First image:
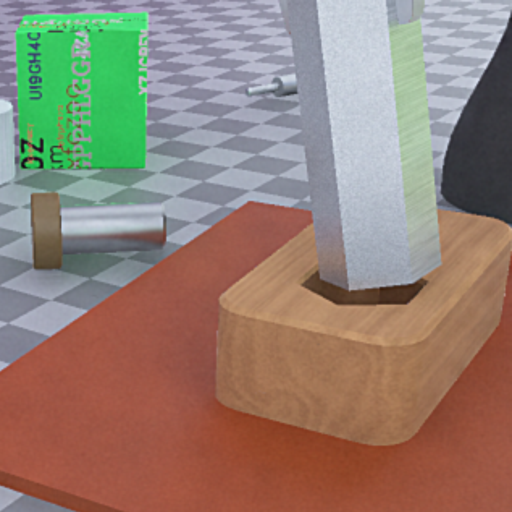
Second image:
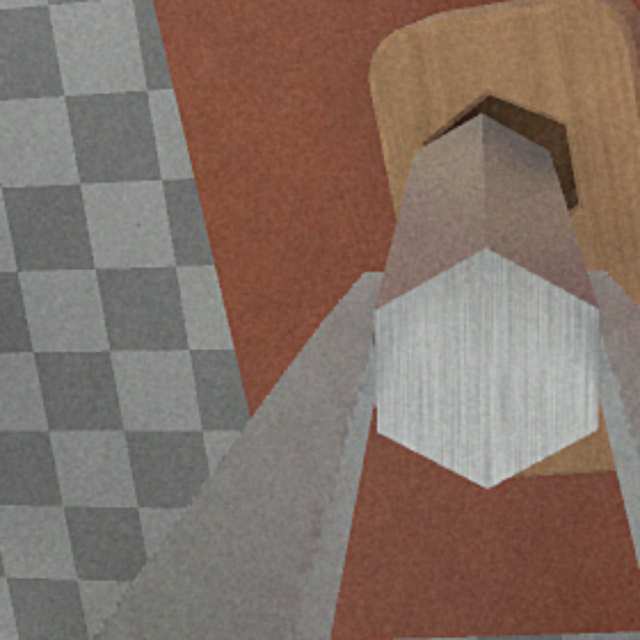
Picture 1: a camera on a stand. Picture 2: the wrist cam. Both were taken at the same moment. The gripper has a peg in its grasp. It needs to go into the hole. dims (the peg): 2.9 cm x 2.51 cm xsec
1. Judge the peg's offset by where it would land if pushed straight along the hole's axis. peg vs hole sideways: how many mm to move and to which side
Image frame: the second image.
3 mm, right
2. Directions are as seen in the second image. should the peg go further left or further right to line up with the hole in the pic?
further right
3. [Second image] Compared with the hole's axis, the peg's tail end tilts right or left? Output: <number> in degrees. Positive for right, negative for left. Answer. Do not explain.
12
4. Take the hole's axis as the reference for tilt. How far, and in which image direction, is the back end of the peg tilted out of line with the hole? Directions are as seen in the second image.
12° to the right
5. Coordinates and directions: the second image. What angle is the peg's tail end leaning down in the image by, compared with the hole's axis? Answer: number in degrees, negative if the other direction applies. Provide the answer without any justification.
-1
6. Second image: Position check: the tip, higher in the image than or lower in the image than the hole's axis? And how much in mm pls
2 mm lower
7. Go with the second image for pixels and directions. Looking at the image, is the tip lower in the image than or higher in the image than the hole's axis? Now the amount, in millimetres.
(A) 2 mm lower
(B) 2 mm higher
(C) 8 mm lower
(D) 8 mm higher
A
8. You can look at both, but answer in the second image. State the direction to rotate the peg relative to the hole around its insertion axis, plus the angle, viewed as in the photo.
counterclockwise, 10°
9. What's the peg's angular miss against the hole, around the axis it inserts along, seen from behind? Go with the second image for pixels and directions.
10 degrees clockwise
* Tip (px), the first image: (379,271)
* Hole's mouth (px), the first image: (361,282)
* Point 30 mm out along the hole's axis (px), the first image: (373,165)
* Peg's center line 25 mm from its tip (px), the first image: (369,173)
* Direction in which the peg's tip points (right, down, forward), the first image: [0.20, 0.92, 0.33]
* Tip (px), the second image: (482,189)
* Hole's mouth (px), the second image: (502,174)
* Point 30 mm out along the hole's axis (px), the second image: (468,217)
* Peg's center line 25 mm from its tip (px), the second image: (483,224)
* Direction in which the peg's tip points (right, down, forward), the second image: [-0.01, -0.22, 0.98]
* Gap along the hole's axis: 3 mm
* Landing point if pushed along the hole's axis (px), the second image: (485,185)
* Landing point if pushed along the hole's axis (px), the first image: (378,282)
